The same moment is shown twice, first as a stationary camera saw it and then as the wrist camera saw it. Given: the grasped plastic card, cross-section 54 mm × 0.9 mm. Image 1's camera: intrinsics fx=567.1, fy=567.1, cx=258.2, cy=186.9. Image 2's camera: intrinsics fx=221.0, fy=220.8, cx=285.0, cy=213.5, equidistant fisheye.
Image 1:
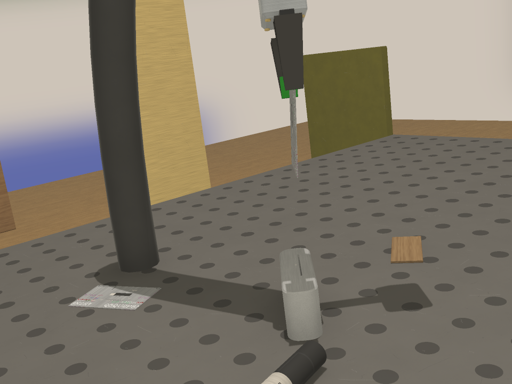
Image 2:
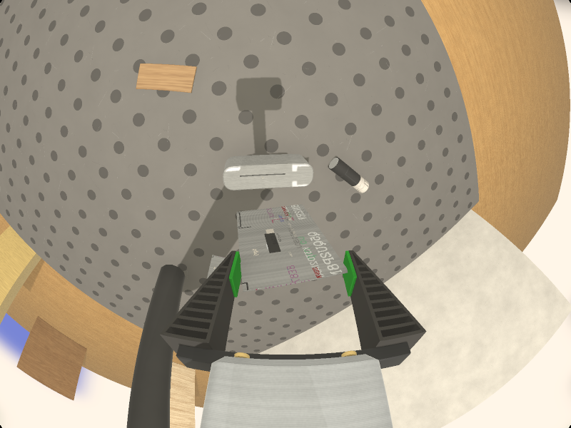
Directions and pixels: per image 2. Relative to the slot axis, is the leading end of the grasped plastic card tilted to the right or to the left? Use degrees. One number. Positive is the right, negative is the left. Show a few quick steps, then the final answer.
Leading end at (269, 208)
50 mm back along its center line: (282, 242)
If it were straight, that would be at (279, 247)
The difference has a component of 4.7 px to the right
At about 1.62 px/mm, that's 4.7 / 1.62 = 2.9 mm
Its back end leans asin(2.9 / 50) = 3° that way, so its leading end points to the left
Answer: -3

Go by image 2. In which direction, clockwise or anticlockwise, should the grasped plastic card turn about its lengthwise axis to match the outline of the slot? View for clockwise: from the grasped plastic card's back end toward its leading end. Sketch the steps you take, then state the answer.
Across its leading end, its midline runs from (238, 212) to (300, 204)
Matched to the slot, that would run from (238, 211) to (300, 205)
So it's rolled about 2° anticlockwise
Answer: clockwise

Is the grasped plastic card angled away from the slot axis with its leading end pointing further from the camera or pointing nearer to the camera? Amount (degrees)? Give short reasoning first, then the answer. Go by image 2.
Leading end at (269, 208)
50 mm back along its center line: (282, 242)
If it were straight, that would be at (279, 247)
The difference has a component of 4.1 px nearer to the camera
At about 1.24 px/mm, that's 4.1 / 1.24 = 3.3 mm
Its back end leans asin(3.3 / 50) = 4° that way, so its leading end points further from the camera
Answer: 4° further

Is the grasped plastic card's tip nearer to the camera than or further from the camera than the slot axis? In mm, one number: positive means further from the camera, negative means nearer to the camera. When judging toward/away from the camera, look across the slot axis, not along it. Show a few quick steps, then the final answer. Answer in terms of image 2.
Image 2: leading end at (269, 208), slot at (262, 174)
Image 1: leading end at (294, 170), slot at (299, 264)
Let g be the gap along the axis, d the offset away from image 2's camera, and s the offset to the right in image 2
s ≈ -0.8 mm
In image 2 it looks 27.5 mm out along the axis: 0.36 g + 0.93 d = 27.5
In image 1 it looks 84.5 mm out along the axis: 0.93 g - 0.08 d - 0.36 s = 84.5
Solving: g = 90.1 mm, d = -5.3 mm
Answer: -5.3

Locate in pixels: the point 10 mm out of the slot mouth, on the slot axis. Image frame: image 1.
(298, 254)

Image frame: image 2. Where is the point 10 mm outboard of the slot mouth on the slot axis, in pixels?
(263, 178)

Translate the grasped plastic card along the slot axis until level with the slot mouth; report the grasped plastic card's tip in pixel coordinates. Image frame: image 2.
(261, 170)

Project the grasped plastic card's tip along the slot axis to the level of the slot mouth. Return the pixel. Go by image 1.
(305, 263)

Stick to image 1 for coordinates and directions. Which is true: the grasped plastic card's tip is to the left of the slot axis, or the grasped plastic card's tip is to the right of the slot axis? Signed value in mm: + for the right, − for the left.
5.2

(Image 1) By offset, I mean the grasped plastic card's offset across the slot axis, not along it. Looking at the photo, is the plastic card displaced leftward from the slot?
No

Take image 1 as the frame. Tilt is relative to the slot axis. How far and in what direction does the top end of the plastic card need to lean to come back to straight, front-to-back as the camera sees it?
2° away from the camera

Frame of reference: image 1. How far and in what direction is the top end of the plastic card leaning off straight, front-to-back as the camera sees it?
2° toward the camera
